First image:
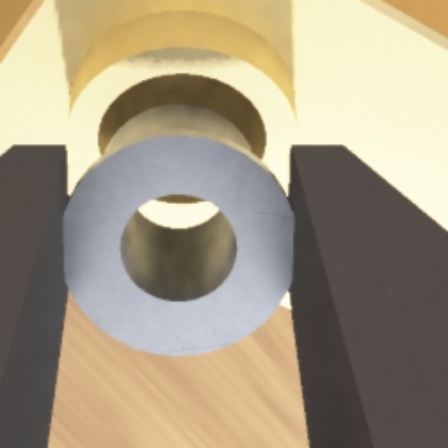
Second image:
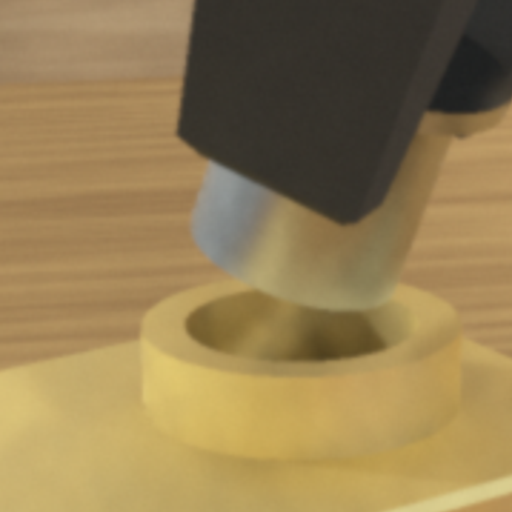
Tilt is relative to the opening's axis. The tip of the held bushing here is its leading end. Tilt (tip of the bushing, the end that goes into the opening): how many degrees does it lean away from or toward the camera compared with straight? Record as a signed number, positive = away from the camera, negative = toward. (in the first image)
20°
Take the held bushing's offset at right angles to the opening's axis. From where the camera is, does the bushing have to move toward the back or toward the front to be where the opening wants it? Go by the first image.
front
